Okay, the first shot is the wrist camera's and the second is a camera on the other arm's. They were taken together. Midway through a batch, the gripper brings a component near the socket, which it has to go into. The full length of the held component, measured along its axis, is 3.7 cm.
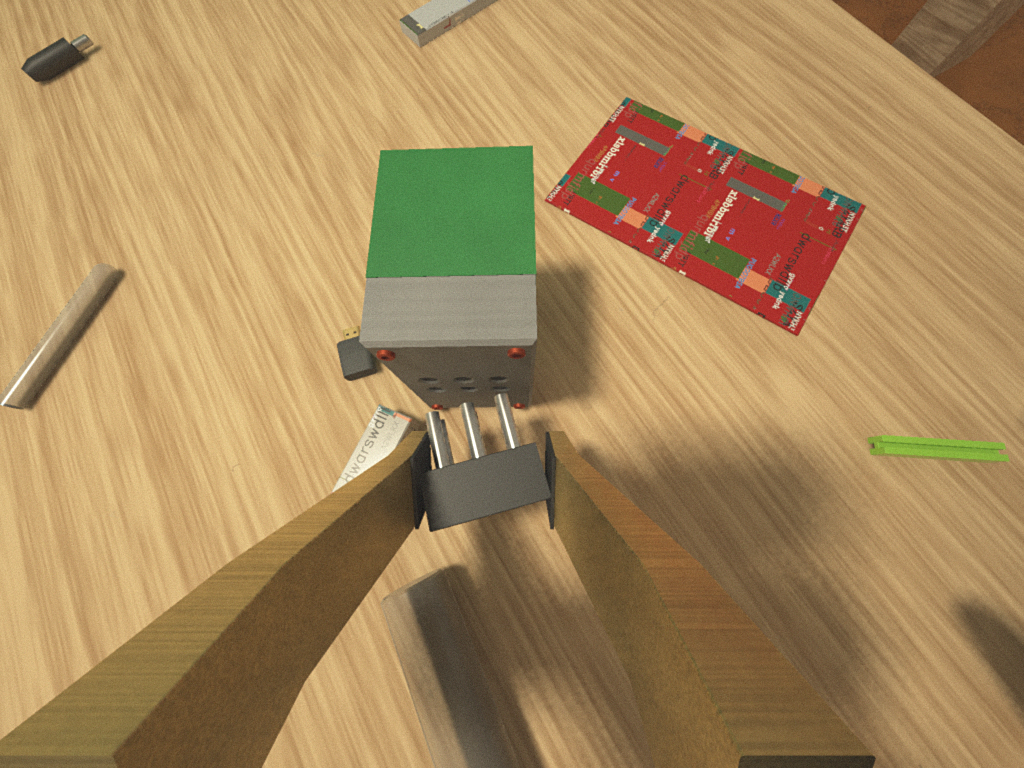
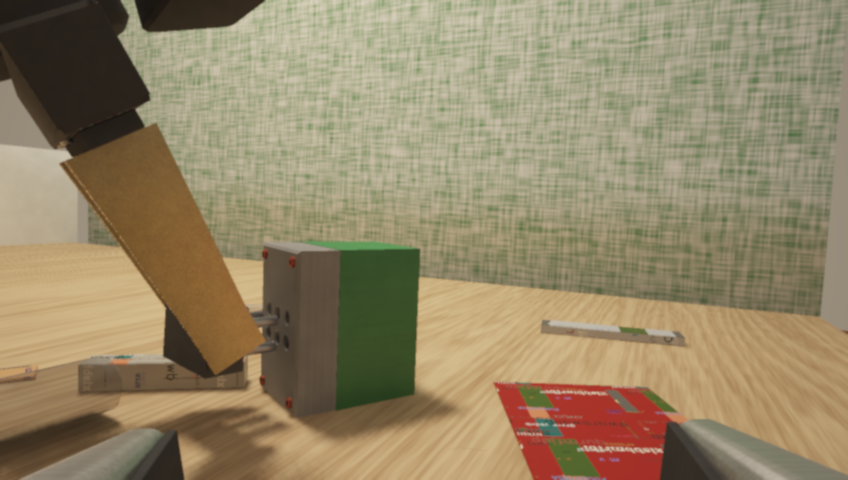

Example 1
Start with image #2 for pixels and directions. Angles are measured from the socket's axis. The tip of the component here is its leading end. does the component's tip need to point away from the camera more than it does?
no
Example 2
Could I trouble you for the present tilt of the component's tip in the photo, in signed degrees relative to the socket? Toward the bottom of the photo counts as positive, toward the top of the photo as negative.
-1.8°
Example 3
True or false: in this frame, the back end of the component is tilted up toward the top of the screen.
False
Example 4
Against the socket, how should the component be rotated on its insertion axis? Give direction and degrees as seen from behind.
Anticlockwise 1.7°
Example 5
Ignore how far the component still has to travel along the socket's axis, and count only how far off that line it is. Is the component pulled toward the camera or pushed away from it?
pulled
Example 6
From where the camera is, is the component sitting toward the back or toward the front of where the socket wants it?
front
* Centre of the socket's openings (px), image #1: x=465, y=385
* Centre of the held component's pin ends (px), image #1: x=468, y=409
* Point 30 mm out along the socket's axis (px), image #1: x=463, y=470
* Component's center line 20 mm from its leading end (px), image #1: x=481, y=464
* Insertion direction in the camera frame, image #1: [0.00, -0.96, 0.28]
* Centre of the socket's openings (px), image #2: x=277, y=325
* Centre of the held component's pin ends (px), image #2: x=259, y=327
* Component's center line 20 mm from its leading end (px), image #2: x=220, y=333
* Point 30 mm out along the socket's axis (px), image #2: x=212, y=331
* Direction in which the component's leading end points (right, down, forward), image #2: [0.64, 0.00, 0.77]
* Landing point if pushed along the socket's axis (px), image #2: x=277, y=326
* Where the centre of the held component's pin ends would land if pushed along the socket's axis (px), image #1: x=469, y=385
